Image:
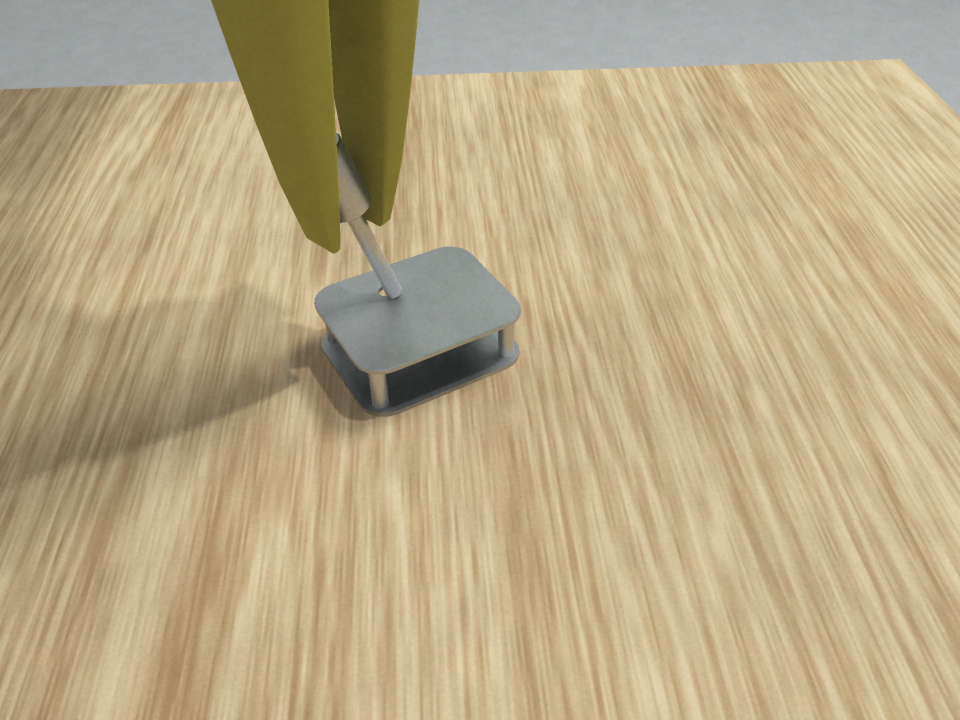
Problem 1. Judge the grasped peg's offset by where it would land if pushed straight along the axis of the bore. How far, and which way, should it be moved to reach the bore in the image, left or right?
2.3 mm left
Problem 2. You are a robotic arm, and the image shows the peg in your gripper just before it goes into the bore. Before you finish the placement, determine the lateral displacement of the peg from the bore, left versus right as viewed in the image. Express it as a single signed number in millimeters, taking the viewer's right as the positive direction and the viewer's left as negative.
+2.3 mm
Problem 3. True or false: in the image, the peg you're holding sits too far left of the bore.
False
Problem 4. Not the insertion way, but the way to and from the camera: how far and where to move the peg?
2.5 mm farther from the camera
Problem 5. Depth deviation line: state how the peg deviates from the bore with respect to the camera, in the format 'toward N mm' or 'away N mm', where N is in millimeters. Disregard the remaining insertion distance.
toward 2.5 mm
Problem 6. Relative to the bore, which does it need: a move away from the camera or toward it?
away
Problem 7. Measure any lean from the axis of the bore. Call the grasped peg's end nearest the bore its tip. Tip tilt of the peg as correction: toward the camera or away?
As correction, the tip should be tilted 2° toward the camera.
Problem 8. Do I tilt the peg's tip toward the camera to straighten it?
Yes.
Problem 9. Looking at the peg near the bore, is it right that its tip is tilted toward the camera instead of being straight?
No
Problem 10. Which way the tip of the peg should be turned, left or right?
It should be turned to the left.
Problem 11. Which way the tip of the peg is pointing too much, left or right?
It points too much to the right.
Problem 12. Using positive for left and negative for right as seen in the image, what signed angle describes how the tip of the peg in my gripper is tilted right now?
-18°
